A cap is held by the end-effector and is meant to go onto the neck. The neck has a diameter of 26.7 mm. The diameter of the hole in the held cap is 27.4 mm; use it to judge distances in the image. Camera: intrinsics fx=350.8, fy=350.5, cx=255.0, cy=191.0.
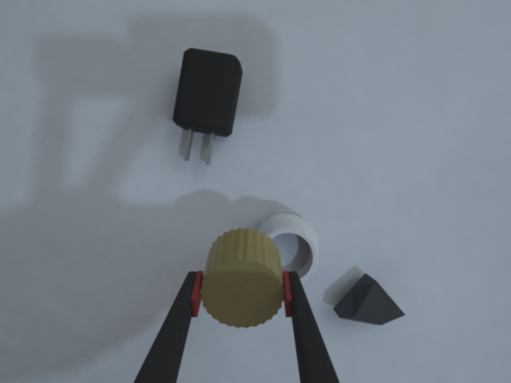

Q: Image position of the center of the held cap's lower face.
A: (244, 259)

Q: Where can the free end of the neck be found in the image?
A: (288, 257)

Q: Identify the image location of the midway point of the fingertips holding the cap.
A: (243, 278)

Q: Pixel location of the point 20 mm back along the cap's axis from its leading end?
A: (242, 289)

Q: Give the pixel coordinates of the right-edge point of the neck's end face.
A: (317, 257)

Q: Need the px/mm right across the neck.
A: 2.3

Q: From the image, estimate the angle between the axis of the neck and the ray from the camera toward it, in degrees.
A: 12°

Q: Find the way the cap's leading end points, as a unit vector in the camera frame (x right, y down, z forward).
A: [0.00, -0.38, 0.92]

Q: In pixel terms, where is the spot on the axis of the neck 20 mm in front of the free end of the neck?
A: (290, 268)

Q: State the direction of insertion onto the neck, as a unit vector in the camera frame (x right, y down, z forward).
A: [0.05, -0.02, 1.00]

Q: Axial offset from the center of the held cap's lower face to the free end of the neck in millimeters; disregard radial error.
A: Can't tell exactly when looking along the axis: about 2 to 19 mm. A look from the side would help.

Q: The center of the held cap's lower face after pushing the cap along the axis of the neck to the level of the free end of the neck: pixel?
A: (245, 257)

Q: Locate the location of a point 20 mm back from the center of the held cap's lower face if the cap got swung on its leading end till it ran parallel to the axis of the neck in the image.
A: (239, 271)

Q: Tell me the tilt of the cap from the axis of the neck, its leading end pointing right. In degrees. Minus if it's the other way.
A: -3

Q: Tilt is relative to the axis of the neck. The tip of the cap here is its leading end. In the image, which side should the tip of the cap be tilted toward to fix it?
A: Right

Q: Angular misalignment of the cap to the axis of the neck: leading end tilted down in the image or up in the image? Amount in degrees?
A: Up, 21°

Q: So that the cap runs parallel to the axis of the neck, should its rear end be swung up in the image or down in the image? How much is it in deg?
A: Up, 21°
